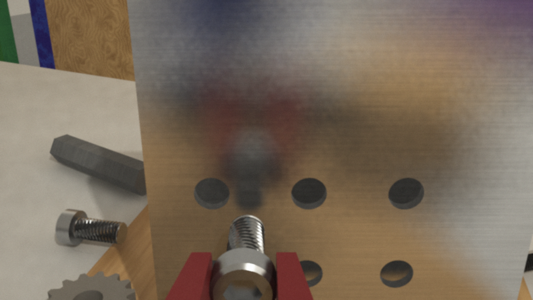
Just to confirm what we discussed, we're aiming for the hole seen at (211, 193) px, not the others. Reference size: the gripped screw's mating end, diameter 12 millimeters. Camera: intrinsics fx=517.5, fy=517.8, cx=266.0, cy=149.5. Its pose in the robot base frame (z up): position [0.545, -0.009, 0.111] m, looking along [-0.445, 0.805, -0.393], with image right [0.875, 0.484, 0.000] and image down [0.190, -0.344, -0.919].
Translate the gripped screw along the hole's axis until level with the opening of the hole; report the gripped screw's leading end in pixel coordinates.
(248, 213)
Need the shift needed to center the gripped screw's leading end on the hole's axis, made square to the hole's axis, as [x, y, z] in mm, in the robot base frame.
[-11.0, -6.1, 7.8]
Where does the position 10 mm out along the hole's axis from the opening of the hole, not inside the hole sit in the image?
(208, 208)
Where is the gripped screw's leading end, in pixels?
(247, 229)
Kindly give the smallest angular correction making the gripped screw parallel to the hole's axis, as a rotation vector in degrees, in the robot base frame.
[1, 1, 0]
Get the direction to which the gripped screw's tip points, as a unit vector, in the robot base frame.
[-0.48, 0.88, -0.03]
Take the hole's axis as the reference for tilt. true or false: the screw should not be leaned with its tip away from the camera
true
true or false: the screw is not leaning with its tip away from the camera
false
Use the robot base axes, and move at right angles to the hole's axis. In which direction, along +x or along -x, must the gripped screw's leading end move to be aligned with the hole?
-x
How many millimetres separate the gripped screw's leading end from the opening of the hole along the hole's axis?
10.5 mm
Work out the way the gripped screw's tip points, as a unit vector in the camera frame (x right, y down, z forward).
[0.00, -0.37, 0.93]
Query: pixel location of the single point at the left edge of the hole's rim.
(193, 191)
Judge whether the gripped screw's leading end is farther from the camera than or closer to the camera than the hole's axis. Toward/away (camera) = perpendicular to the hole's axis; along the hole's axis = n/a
farther
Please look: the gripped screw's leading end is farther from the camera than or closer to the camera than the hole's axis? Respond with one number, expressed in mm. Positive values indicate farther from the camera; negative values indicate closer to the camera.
6.0
